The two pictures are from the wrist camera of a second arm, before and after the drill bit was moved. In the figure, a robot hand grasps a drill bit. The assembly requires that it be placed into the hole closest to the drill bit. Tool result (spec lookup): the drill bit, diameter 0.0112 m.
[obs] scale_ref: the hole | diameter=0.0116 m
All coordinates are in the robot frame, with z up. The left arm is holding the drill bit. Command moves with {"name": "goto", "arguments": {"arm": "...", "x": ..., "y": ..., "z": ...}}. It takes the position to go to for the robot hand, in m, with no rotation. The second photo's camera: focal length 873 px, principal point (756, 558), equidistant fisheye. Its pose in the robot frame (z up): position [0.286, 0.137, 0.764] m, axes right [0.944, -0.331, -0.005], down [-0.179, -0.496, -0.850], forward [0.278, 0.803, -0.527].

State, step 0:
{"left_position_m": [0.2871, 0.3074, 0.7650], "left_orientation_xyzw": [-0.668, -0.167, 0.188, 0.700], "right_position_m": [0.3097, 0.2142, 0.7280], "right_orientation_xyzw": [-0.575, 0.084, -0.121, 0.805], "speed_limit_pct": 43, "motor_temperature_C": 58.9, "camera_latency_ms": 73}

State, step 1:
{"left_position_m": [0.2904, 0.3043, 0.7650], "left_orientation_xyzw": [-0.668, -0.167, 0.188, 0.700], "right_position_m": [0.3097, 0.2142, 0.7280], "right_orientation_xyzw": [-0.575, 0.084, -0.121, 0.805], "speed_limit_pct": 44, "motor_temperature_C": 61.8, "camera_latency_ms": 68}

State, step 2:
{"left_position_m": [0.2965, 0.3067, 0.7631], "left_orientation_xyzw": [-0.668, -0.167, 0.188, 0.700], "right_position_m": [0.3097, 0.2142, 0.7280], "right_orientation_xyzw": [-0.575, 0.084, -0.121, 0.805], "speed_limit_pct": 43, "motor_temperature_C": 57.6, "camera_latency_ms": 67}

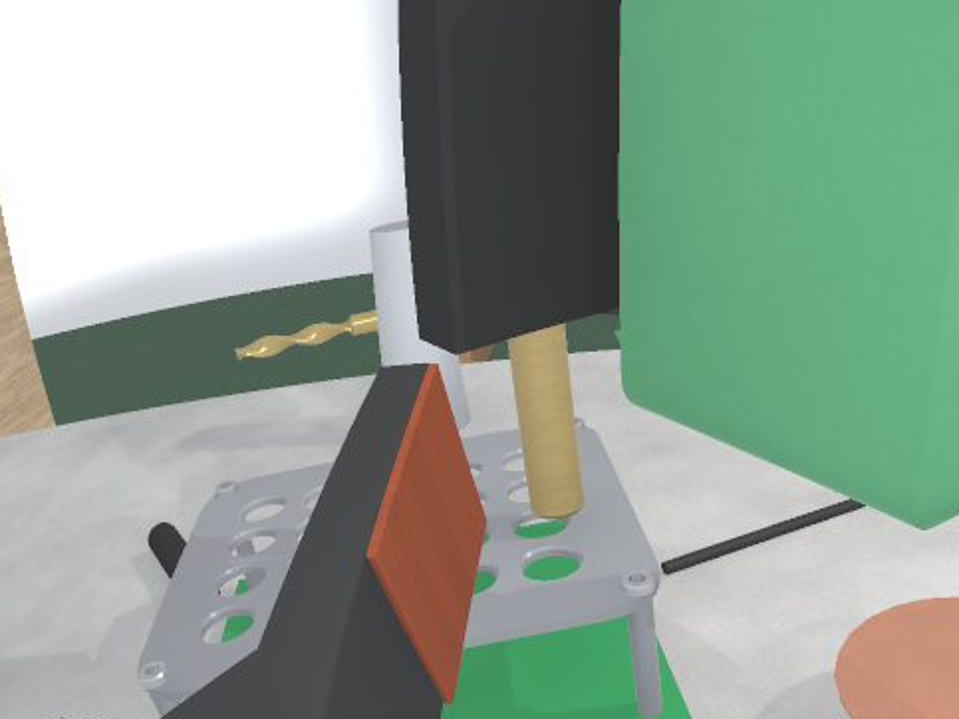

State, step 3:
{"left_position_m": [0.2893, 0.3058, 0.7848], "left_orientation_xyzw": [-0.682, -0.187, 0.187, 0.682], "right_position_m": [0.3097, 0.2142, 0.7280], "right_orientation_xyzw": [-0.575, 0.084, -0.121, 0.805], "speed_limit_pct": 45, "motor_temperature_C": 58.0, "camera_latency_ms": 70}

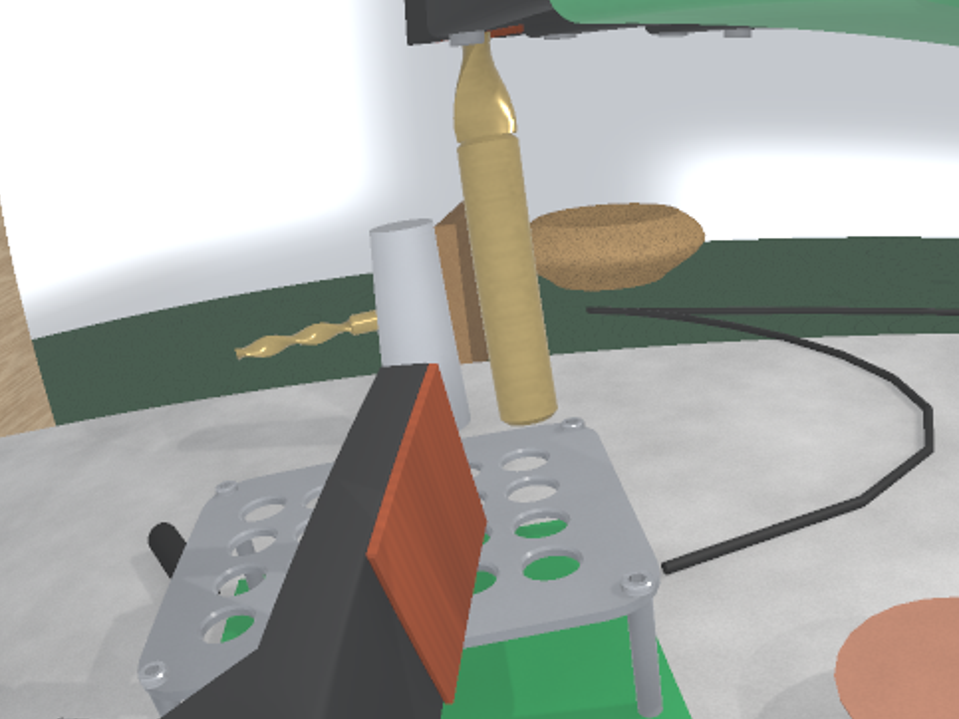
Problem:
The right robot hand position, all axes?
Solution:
[0.3097, 0.2142, 0.7280]

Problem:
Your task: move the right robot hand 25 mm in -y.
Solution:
{"name": "goto", "arguments": {"arm": "right", "x": 0.3097, "y": 0.1892, "z": 0.7280}}

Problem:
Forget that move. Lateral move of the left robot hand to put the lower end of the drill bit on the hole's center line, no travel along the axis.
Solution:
{"name": "goto", "arguments": {"arm": "left", "x": 0.2888, "y": 0.3114, "z": 0.7848}}

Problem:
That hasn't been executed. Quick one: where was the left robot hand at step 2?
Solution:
[0.2965, 0.3067, 0.7631]
